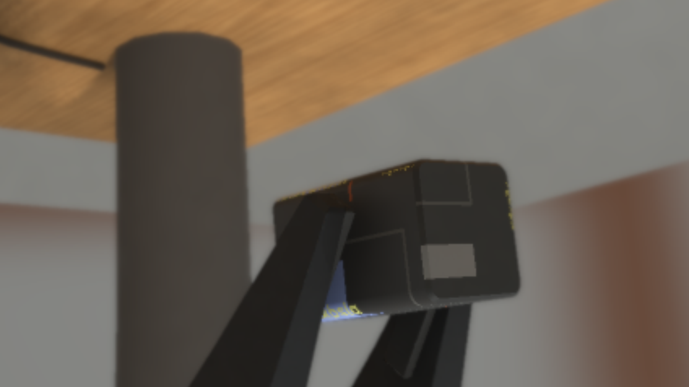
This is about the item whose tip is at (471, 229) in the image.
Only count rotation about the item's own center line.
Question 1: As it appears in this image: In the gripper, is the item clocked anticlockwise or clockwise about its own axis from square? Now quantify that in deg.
Anticlockwise, 4 degrees
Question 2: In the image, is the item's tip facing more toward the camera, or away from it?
Toward
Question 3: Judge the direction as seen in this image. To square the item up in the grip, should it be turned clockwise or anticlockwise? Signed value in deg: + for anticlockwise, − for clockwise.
-4
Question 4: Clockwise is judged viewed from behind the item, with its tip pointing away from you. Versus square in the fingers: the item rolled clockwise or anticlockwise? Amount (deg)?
Clockwise, 4 degrees
